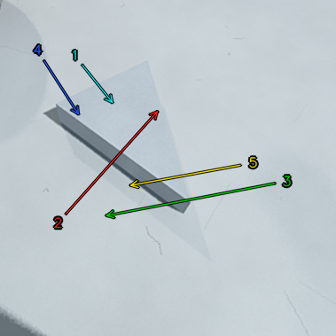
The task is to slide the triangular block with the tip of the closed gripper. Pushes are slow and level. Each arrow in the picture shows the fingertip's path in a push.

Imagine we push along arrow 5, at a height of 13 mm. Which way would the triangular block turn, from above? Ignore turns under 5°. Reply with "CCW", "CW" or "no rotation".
CW
